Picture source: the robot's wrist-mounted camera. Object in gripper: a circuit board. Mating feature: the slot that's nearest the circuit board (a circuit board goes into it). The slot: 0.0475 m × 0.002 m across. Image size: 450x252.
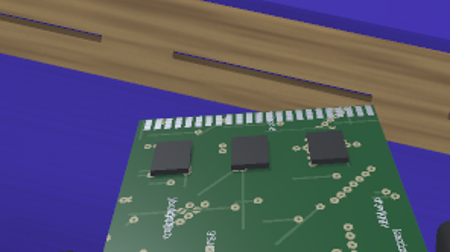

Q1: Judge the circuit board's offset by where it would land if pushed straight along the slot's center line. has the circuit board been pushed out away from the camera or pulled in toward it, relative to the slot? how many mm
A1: pulled in toward the camera, 3.2 mm
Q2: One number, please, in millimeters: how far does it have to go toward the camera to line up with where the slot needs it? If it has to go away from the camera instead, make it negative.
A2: -3.2 mm
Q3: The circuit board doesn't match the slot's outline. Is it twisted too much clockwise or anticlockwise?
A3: anticlockwise
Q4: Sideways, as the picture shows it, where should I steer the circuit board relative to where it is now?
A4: Further right
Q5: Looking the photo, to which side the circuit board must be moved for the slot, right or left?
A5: Right
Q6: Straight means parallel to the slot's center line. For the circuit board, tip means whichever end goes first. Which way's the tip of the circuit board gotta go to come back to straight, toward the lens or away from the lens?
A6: Toward
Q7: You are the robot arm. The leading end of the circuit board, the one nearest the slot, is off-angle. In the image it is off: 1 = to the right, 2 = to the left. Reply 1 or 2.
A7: 2
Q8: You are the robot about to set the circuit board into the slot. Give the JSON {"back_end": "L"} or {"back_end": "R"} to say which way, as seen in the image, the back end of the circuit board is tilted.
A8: {"back_end": "R"}
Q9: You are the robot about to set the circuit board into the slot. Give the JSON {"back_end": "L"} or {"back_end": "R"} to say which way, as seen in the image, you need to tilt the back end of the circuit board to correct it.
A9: {"back_end": "L"}
